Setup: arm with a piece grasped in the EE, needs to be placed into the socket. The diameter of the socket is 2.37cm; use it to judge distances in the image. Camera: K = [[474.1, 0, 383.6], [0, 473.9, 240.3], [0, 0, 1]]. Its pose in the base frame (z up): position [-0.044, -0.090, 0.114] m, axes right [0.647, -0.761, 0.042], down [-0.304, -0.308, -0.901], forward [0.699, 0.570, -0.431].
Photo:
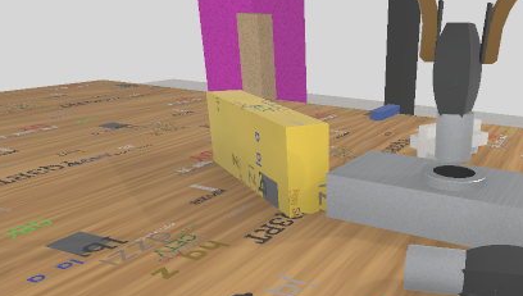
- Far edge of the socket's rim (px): [454, 165]
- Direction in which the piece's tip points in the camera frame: [-0.01, 0.93, 0.38]
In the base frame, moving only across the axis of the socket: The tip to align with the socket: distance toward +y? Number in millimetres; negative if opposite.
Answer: -0.9
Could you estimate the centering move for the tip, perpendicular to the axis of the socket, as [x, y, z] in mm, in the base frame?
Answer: [1.7, -0.9, 0.0]
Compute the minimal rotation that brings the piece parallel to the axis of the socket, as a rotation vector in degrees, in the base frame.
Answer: [4, -1, 0]
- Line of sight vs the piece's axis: 78°
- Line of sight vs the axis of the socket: 73°
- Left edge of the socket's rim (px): [433, 169]
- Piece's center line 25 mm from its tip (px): [455, 113]
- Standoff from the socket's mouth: 7.9 mm
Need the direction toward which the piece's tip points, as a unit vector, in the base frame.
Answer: [-0.02, -0.06, -1.00]
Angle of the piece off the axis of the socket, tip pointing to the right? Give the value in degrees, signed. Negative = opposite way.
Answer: 3
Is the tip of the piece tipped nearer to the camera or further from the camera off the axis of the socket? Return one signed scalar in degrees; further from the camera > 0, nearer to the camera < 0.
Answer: -3
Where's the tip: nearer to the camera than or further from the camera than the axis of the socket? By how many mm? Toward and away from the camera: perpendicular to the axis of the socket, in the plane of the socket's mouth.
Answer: Unclear from this view: somewhere between 6.0 mm nearer and 5.0 mm further. A closer look or another angle would help.
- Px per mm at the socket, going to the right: 1.7
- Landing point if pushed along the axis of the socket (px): [451, 171]
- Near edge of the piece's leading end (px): [452, 162]
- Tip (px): [452, 158]
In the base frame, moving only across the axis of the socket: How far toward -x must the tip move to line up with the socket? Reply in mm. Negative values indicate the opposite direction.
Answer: -1.7
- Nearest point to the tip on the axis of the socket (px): [455, 158]
